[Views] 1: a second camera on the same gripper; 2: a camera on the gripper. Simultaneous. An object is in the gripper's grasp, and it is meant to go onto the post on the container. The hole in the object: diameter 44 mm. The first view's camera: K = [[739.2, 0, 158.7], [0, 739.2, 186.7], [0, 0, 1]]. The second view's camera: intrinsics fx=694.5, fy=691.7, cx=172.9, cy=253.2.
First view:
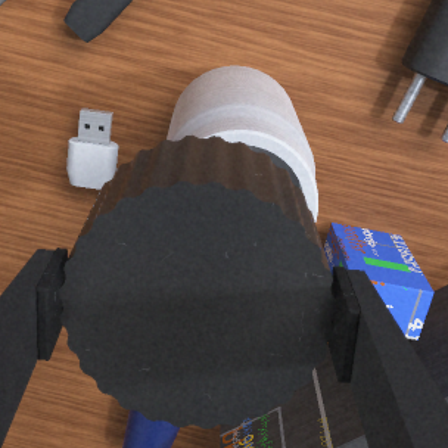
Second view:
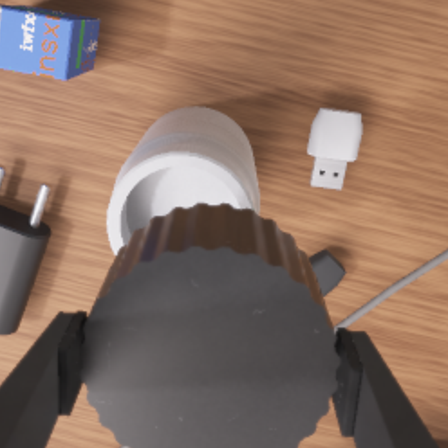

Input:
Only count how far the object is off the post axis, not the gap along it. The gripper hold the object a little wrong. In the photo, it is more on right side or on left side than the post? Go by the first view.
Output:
Left side
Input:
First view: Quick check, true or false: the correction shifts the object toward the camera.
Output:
False
